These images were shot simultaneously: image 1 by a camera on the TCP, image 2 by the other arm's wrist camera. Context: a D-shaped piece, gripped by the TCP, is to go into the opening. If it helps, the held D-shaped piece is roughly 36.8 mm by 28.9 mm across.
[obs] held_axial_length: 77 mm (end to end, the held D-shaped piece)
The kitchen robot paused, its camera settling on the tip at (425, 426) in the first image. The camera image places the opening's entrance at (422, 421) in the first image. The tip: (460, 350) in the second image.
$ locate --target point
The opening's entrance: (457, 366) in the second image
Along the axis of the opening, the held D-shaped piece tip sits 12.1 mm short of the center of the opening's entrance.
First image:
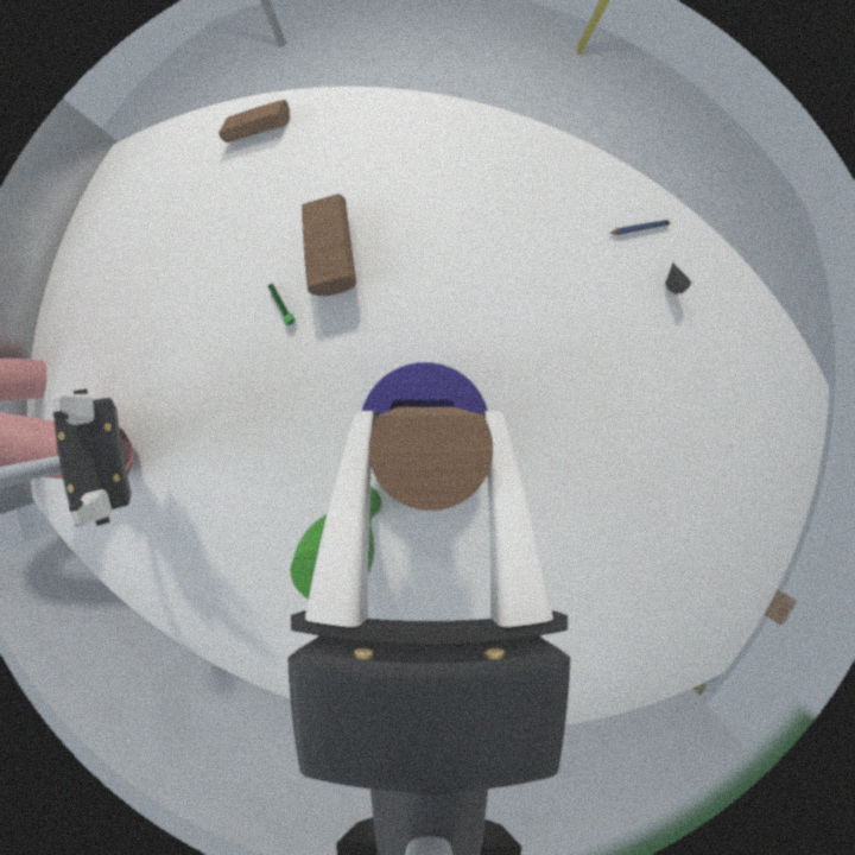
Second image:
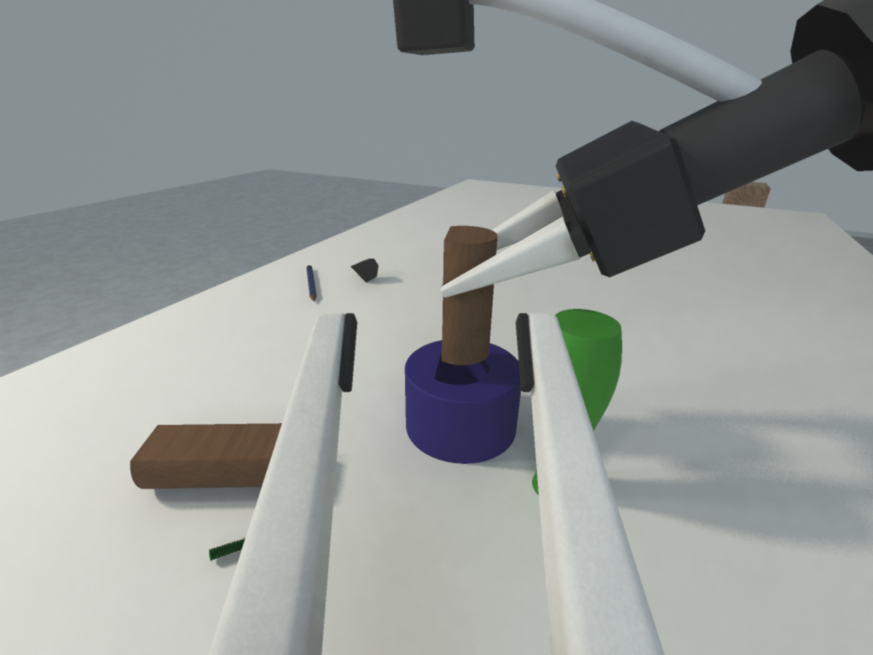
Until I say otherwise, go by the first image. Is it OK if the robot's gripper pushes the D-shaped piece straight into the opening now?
Yes. It's lined up and straight, so push it straight in.
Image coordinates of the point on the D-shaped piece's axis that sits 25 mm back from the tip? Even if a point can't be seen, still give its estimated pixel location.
(426, 431)
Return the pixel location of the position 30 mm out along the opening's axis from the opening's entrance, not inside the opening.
(423, 426)
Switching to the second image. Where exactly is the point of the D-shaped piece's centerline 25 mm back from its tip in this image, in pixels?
(462, 315)
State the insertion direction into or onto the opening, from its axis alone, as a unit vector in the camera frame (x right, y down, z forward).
[-0.01, 0.89, 0.46]
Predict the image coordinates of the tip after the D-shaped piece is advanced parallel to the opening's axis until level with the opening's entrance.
(460, 365)
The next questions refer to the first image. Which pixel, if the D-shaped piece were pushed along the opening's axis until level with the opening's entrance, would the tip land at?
(425, 424)
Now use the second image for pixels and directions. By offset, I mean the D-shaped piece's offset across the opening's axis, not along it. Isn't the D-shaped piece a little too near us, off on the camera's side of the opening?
No
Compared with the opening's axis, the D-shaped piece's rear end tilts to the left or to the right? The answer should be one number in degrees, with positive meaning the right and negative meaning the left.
0
